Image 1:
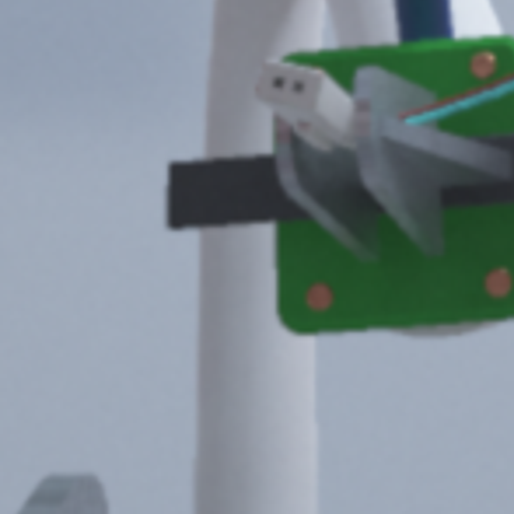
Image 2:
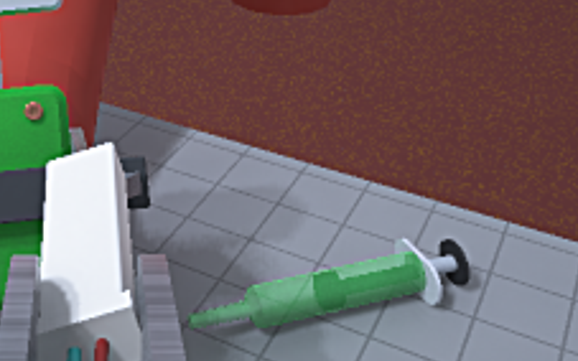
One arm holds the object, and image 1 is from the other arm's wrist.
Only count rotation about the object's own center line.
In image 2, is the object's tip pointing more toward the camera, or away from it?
away

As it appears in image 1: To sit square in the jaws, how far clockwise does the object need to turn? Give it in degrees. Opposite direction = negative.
-18

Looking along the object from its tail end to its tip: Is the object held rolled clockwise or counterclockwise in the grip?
counterclockwise

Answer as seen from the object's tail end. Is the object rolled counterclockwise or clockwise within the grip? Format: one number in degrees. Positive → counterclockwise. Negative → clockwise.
18

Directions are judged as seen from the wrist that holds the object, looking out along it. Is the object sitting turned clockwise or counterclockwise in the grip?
counterclockwise
